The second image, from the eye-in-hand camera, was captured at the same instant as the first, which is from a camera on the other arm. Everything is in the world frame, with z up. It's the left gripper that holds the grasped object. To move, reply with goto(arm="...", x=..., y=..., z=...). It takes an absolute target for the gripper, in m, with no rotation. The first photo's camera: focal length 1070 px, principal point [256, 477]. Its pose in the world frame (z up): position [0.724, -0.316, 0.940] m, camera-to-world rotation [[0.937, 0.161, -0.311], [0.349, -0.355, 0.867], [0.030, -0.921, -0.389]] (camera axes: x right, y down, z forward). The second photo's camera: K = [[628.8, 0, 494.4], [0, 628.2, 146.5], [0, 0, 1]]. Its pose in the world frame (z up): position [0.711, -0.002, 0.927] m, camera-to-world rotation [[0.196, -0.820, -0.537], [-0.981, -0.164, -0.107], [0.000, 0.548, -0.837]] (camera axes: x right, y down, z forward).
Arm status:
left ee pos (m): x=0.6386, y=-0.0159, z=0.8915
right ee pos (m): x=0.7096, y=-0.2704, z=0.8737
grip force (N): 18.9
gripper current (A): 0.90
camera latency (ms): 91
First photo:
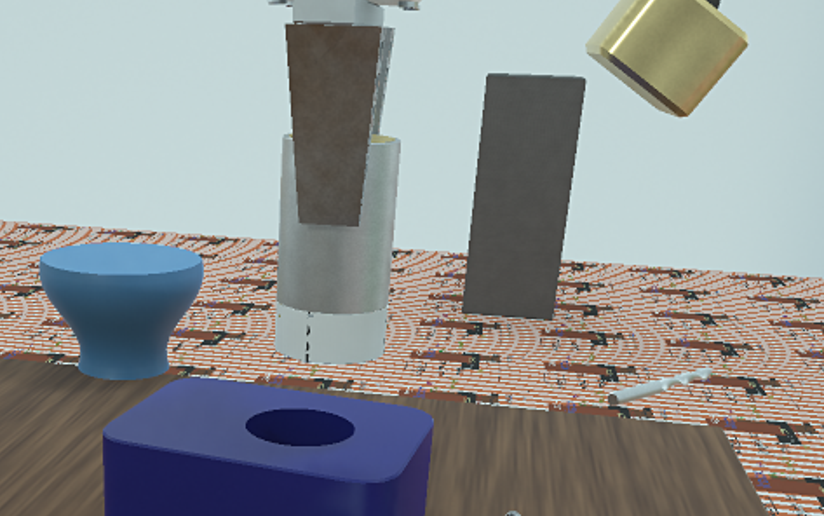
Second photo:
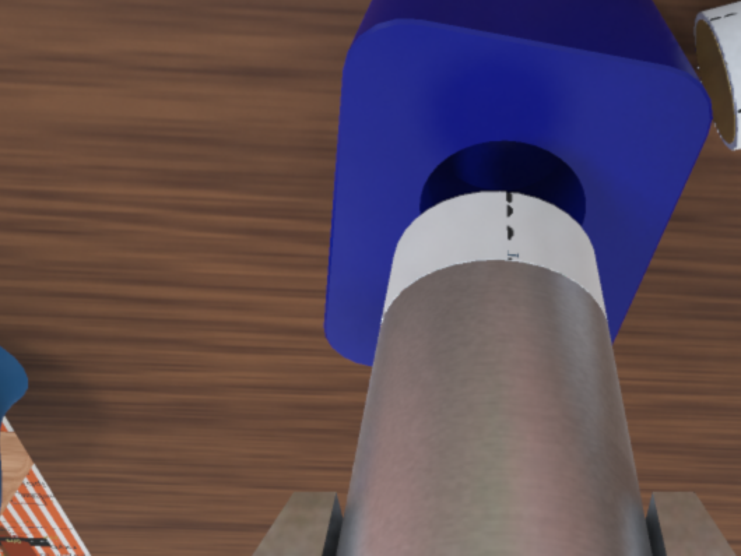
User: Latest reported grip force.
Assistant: 18.9 N
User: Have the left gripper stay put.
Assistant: goto(arm="left", x=0.6386, y=-0.0159, z=0.8915)
